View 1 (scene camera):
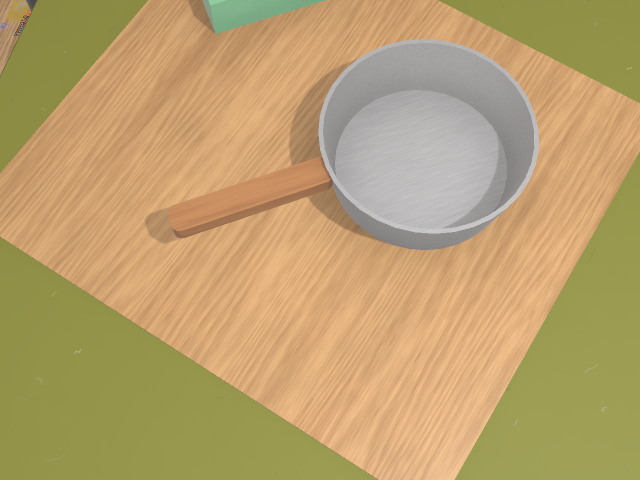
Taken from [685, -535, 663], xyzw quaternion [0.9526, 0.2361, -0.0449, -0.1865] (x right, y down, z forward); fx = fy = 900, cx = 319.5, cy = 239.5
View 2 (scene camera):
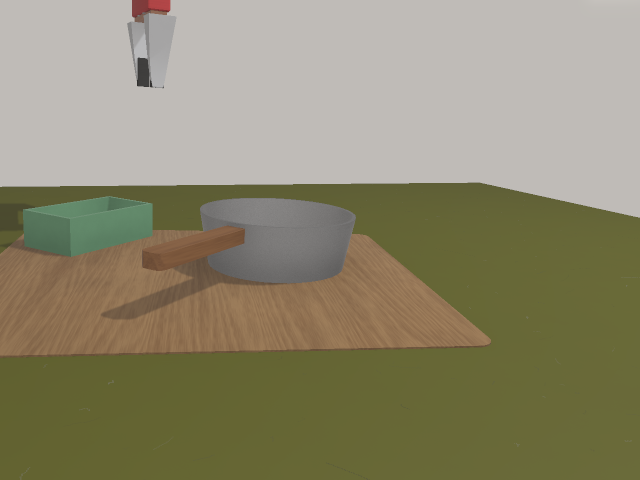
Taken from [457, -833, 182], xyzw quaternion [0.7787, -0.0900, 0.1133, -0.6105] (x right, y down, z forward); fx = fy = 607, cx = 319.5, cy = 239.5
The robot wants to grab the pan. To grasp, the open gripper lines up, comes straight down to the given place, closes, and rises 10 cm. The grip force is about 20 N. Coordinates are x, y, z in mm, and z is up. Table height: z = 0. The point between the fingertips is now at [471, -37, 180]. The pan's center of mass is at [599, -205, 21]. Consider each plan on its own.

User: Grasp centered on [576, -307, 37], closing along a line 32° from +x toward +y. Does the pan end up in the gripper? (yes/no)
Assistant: no

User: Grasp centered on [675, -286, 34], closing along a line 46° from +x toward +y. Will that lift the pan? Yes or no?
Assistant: No

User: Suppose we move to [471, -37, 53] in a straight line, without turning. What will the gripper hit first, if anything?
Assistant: Nothing
